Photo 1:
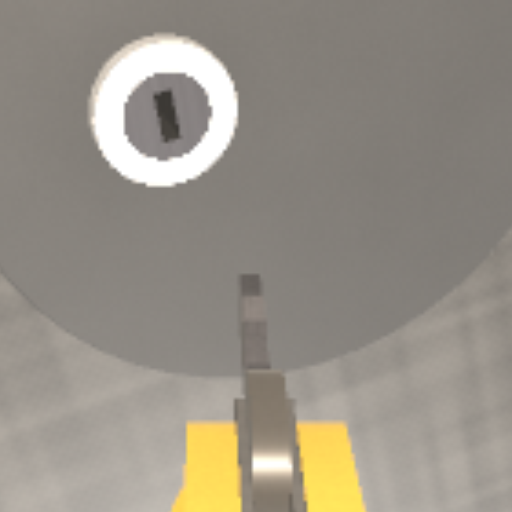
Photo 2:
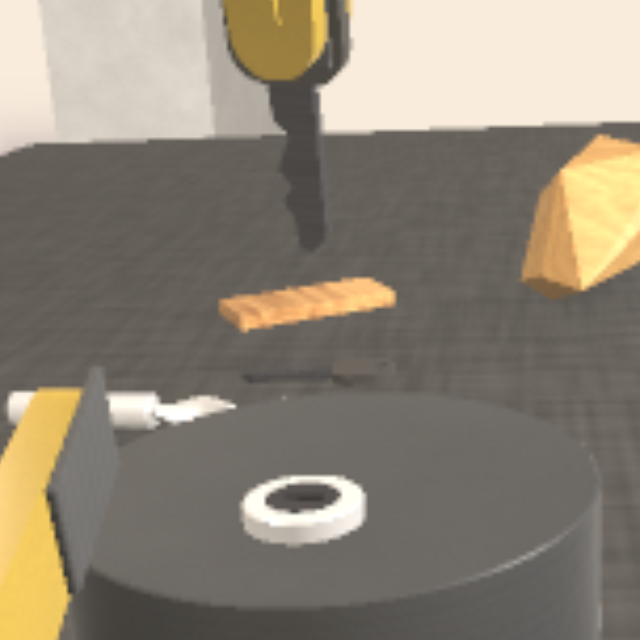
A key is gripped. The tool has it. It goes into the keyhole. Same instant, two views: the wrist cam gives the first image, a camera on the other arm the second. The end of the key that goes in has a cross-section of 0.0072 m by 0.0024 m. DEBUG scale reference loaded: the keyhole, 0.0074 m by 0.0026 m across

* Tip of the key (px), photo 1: (249, 282)
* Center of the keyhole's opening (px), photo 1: (167, 116)
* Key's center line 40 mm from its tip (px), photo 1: (266, 501)
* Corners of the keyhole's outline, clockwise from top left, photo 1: (153, 94), (171, 89), (180, 138), (163, 142)
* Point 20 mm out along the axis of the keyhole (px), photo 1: (204, 164)
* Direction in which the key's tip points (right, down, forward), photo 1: [0.00, -0.58, 0.82]
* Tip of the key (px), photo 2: (310, 248)
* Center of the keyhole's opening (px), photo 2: (302, 497)
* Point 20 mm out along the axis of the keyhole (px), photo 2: (293, 387)
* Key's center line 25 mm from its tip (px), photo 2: (294, 99)
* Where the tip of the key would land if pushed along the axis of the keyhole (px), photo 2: (329, 502)
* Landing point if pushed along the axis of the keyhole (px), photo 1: (159, 154)
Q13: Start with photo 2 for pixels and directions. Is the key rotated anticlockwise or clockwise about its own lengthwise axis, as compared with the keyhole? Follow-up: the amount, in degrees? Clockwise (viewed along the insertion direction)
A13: Clockwise, 10°
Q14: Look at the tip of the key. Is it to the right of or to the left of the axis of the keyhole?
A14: Right
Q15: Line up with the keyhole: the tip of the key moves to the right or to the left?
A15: Left
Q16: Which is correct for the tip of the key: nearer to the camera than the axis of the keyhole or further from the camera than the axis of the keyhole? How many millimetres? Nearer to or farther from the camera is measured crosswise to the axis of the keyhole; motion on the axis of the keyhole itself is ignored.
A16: Nearer, 3.4 mm
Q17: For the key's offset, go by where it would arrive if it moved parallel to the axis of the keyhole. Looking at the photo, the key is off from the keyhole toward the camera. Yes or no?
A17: Yes
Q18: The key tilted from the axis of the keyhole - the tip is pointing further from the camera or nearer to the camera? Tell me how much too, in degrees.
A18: Further, 15°
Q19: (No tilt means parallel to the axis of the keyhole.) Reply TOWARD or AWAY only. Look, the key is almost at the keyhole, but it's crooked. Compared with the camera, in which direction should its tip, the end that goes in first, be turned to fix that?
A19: TOWARD
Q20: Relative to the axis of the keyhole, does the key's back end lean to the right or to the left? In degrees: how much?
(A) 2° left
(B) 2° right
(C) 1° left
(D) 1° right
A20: A
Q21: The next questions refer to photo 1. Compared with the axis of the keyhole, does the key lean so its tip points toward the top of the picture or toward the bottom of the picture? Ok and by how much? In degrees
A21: Up, 5°
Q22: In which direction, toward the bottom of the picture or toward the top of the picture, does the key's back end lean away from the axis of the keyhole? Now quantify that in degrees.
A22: Down, 5°
